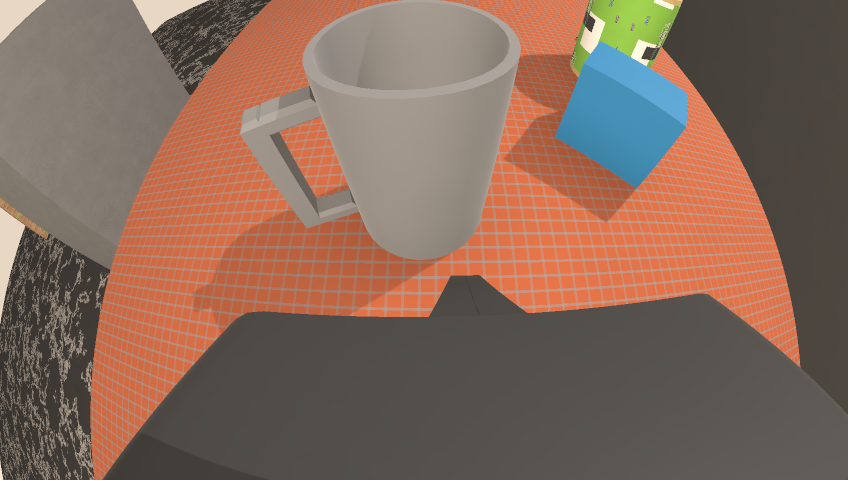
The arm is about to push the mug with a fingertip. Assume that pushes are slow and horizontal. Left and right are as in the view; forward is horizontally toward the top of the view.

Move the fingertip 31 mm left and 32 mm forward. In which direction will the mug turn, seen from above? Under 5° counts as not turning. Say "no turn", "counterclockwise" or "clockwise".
clockwise

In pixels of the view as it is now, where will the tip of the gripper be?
(394, 214)

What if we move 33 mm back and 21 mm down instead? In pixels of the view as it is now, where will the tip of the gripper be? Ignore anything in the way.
(462, 361)

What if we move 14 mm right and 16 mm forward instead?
(494, 245)

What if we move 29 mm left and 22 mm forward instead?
(397, 233)
